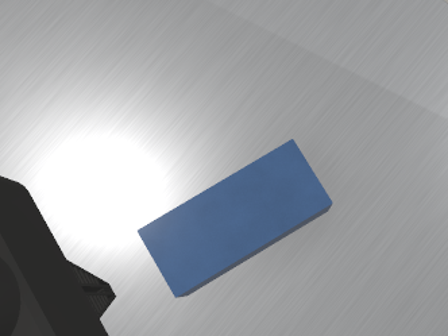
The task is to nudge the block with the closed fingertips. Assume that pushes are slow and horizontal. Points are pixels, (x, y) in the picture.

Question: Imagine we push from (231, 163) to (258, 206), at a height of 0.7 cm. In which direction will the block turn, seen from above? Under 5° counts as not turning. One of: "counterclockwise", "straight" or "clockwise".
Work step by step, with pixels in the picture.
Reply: In the picture, it goes mostly down.
The center of mass is at (238, 220).
The push's line passes right of the center of mass.
Pushing down, right of the center of mass, turns it clockwise.
Answer: clockwise
